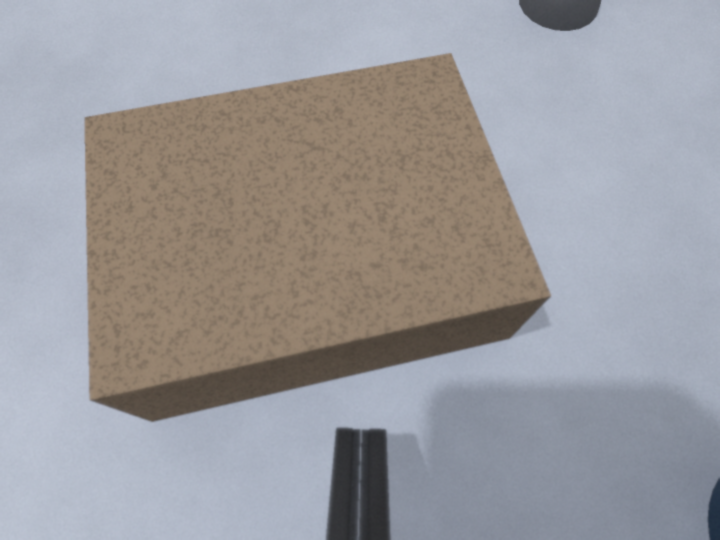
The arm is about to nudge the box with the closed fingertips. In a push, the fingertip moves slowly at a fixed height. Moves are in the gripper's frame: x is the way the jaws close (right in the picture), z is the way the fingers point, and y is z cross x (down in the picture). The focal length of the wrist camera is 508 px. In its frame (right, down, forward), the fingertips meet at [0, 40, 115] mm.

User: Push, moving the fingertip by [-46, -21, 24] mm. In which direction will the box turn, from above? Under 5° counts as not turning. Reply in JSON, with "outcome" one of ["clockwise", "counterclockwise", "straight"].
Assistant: {"outcome": "clockwise"}

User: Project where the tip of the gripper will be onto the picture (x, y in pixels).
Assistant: [183, 307]

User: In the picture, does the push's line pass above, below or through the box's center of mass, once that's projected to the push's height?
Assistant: Below it

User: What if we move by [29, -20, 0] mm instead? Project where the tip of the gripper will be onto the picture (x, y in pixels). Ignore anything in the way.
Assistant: [501, 377]
